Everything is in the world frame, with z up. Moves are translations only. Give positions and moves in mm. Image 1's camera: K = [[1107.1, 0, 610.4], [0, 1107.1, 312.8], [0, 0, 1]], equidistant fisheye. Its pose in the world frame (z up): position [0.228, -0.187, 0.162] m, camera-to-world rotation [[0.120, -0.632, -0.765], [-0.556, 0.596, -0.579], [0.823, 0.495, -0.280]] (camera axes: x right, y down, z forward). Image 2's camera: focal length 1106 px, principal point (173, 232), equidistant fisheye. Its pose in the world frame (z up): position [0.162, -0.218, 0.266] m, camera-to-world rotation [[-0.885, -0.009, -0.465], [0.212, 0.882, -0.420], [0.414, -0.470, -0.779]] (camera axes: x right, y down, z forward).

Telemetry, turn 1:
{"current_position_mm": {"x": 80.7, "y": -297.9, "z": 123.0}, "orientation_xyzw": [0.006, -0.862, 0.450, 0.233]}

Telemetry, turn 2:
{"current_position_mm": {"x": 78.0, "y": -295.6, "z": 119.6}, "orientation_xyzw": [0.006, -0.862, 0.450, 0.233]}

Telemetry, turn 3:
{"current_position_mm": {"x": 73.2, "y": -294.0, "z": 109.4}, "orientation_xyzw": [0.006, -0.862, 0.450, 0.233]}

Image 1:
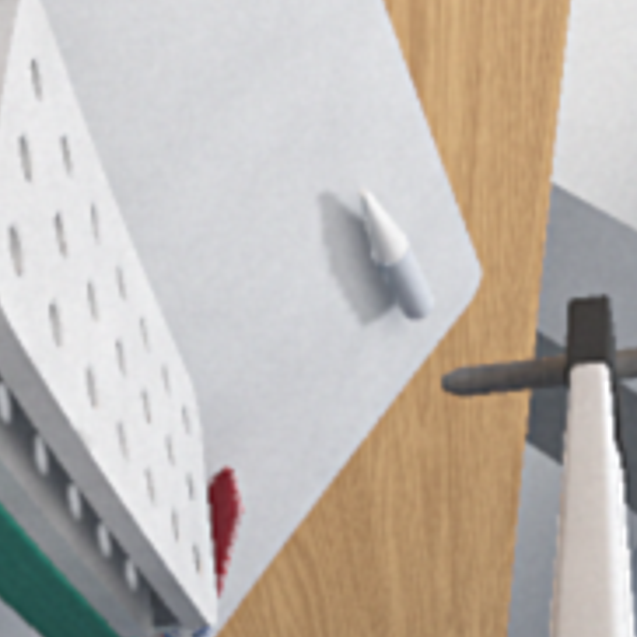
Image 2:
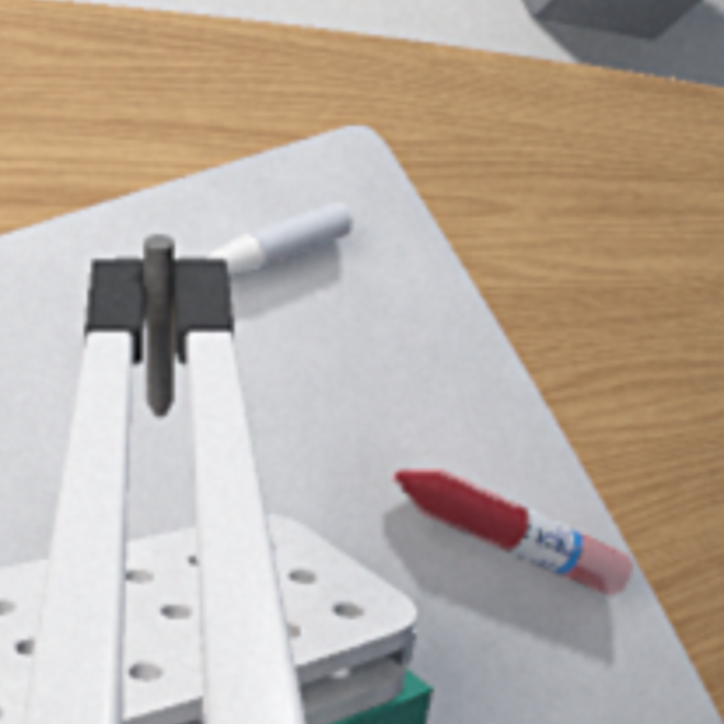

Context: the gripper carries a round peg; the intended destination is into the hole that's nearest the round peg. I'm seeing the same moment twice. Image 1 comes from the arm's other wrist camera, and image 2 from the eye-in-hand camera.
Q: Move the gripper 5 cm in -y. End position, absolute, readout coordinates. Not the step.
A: {"x": 73.2, "y": -344.0, "z": 109.4}
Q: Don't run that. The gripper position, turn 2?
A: {"x": 78.0, "y": -295.6, "z": 119.6}
